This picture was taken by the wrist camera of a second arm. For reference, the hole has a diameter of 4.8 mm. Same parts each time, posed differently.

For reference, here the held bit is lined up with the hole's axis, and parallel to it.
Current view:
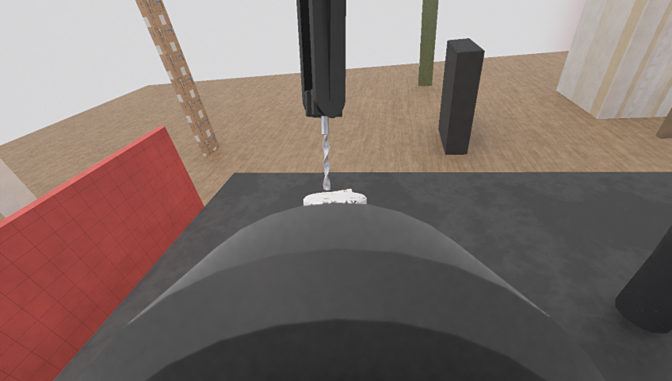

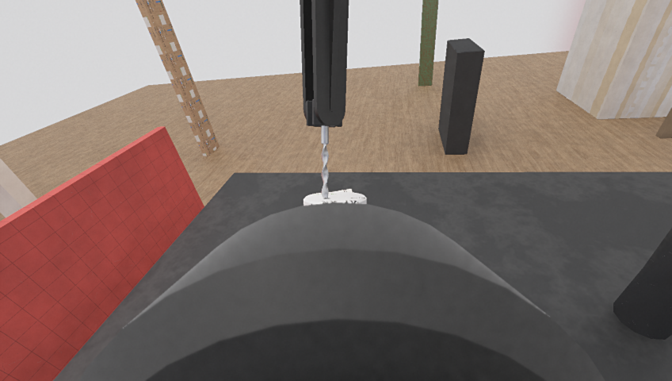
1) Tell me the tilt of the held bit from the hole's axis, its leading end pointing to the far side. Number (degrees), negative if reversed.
0
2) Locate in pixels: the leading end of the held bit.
(325, 197)
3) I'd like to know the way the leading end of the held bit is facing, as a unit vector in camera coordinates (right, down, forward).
[-0.01, 0.99, 0.15]

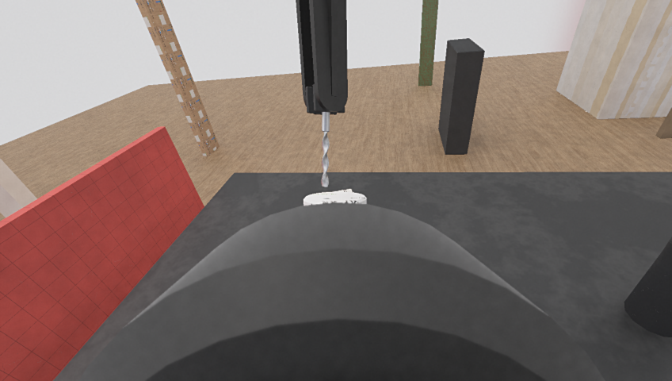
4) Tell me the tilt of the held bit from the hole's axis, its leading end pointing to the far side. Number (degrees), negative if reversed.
3
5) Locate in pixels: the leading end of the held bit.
(324, 186)
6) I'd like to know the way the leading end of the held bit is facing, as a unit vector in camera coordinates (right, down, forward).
[-0.02, 0.98, 0.21]
